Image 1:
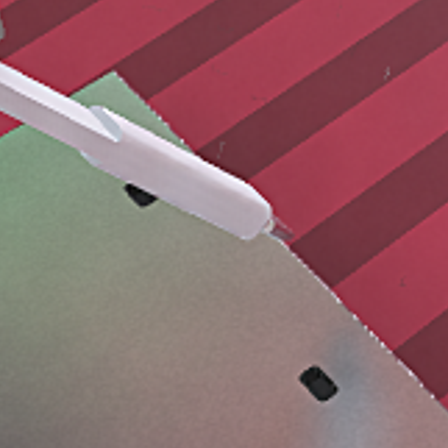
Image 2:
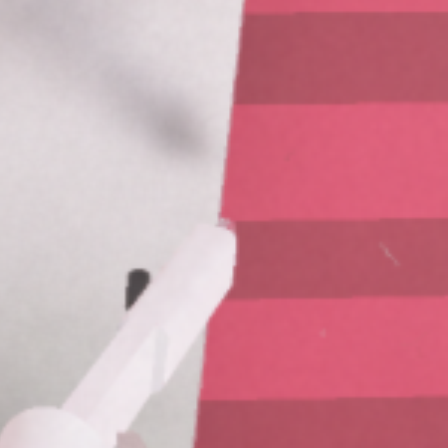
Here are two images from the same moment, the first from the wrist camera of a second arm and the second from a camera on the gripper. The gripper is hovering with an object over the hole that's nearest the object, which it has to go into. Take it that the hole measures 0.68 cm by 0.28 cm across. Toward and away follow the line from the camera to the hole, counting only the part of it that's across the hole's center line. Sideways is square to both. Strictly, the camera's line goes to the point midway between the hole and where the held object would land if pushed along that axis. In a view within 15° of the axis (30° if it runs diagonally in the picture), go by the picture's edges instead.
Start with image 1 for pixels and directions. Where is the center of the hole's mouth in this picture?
(318,383)
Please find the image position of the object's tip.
(286,232)
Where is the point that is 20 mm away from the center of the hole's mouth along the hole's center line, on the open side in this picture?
(265,304)
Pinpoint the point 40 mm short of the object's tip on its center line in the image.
(69,121)
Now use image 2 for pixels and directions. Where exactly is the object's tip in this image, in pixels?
(229,232)
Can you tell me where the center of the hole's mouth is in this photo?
(137,291)
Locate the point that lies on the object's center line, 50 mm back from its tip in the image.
(97,416)
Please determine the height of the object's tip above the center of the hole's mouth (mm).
13.1 mm
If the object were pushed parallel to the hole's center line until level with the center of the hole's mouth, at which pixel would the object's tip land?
(218,190)
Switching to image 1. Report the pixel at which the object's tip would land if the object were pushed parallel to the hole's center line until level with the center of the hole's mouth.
(319,284)
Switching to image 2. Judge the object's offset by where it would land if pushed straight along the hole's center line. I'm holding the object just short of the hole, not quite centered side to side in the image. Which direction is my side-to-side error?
Rightward.
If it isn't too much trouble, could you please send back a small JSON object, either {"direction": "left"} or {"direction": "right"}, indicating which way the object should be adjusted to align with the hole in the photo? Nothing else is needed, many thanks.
{"direction": "left"}
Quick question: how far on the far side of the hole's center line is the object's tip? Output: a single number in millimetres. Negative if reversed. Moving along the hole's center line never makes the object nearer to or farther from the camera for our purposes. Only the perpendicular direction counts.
-14.0
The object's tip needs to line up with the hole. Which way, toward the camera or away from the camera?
Away
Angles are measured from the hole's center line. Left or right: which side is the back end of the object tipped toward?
Left
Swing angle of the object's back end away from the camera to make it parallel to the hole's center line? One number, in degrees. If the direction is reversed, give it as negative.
7
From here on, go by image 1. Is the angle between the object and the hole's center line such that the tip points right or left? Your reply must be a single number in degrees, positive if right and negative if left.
23
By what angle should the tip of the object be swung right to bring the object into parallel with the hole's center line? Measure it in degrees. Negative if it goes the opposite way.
-23
